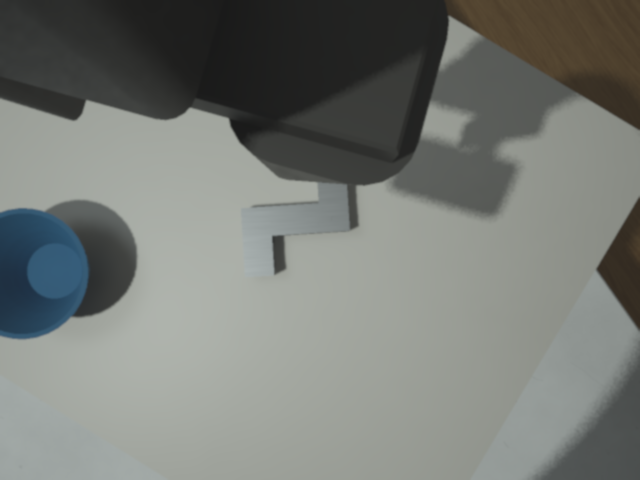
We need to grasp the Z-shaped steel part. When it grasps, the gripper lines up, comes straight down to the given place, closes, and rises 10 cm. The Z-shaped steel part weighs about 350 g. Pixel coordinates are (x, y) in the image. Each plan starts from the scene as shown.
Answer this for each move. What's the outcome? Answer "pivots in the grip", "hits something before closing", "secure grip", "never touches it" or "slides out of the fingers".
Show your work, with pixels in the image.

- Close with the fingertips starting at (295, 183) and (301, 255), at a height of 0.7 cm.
Way in: clear.
The fingers overlap it by 0.8 cm from their tips.
Width at the pads: 2.0 cm
Once gripped, the pads press on it head-on.
Weight: about 350 g
Center of mass: (295, 220), 0.2 cm horizontally from the middle of where it's gripped
The pads can hold that.
Answer: secure grip

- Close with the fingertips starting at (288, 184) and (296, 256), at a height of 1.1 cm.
Way in: clear.
The fingers overlap it by 0.4 cm from their tips.
Width at the pads: 2.1 cm
Once gripped, the pads press on it head-on.
Weight: about 350 g
Center of mass: (295, 220), 0.3 cm horizontally from the middle of where it's gripped
The pads can hold that.
Answer: secure grip
